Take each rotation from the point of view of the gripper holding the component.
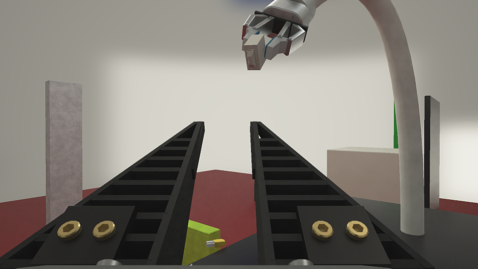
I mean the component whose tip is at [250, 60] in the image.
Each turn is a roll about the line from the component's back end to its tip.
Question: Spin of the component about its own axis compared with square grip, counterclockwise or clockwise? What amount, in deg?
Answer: clockwise, 17°

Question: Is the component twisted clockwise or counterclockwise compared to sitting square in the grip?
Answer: clockwise
